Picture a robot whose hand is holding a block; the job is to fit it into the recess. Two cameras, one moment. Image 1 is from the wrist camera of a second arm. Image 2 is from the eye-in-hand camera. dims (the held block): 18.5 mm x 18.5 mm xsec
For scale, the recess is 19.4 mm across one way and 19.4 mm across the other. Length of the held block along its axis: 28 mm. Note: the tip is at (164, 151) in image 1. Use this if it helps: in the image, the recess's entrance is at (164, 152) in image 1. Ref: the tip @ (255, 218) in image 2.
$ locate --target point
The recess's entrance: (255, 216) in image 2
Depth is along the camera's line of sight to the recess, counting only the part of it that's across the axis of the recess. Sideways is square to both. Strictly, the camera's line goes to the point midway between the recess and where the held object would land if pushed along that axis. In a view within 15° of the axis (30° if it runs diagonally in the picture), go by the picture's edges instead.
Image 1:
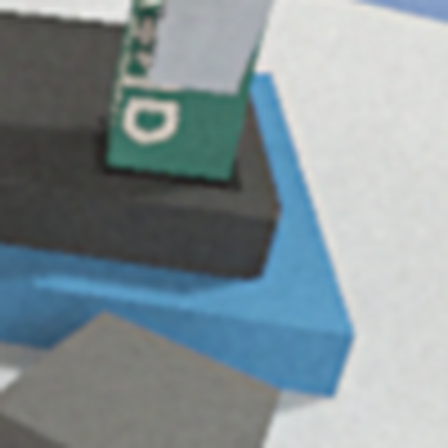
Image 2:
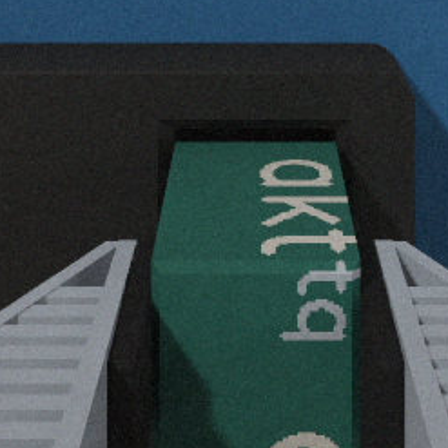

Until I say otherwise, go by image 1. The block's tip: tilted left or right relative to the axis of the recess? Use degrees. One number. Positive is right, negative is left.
0
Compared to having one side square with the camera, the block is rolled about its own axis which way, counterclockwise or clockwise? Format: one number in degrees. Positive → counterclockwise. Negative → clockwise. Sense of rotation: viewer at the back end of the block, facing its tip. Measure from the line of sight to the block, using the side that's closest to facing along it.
7
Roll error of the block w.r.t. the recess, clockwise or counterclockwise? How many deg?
0 degrees
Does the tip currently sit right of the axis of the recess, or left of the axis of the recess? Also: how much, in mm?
0.1 mm left
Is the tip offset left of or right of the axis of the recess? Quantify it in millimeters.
0.1 mm left
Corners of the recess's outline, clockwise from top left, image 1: (104, 121), (220, 136), (230, 186), (105, 169)
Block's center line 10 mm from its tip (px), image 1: (176, 96)
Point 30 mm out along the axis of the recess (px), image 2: (254, 376)
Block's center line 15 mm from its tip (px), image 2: (255, 287)
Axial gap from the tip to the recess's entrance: 0.2 mm
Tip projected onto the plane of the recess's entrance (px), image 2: (255, 217)
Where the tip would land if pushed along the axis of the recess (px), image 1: (164, 152)
